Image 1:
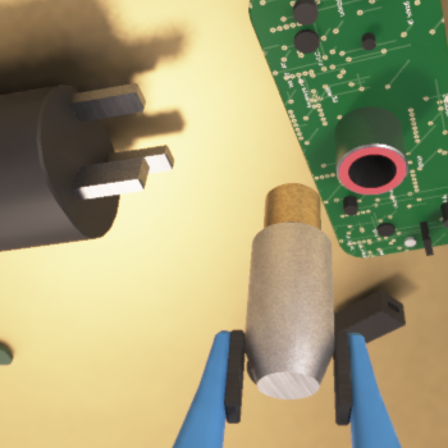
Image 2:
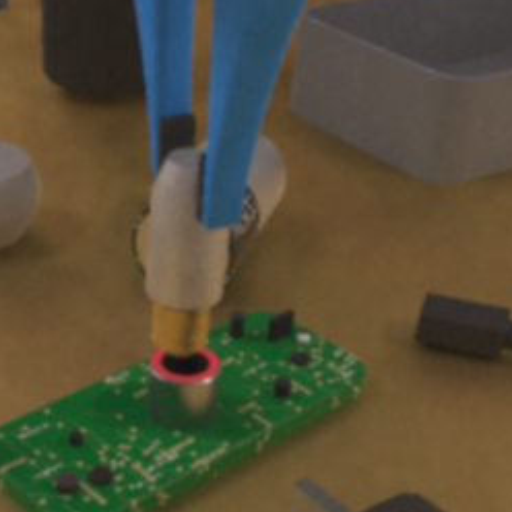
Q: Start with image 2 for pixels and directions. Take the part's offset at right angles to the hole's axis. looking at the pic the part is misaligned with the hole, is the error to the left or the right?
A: to the left

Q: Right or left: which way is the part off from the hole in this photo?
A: It's off to the left.

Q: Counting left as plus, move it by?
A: -1.7 mm

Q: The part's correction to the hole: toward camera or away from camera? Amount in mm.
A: Away from camera, 23.6 mm.

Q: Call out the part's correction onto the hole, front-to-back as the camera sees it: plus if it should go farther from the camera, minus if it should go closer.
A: +23.6 mm

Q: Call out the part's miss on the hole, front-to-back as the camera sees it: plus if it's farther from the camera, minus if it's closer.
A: -23.6 mm
